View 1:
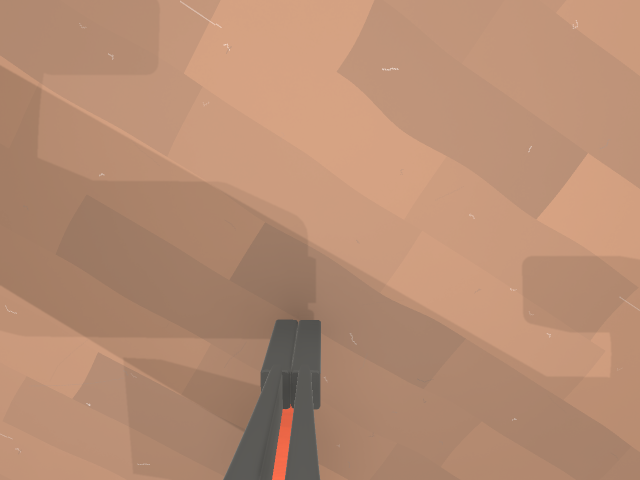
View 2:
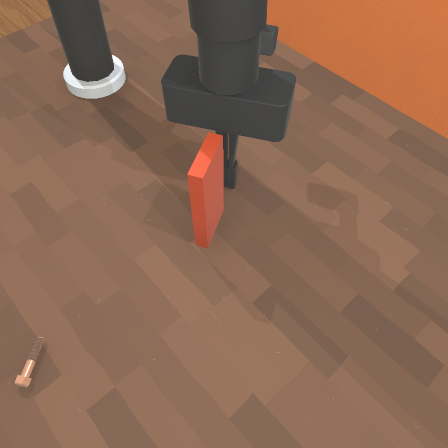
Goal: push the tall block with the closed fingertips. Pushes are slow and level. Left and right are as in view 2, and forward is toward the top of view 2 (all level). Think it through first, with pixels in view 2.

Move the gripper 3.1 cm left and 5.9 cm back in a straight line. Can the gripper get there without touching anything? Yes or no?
Path of the gripper's tip: (228, 183) to (201, 222)
Height above the table: 0.6 cm to 0.6 cm
After 1.0 cm, the body of the gripper hits the tall block at (208, 136).
Answer: No
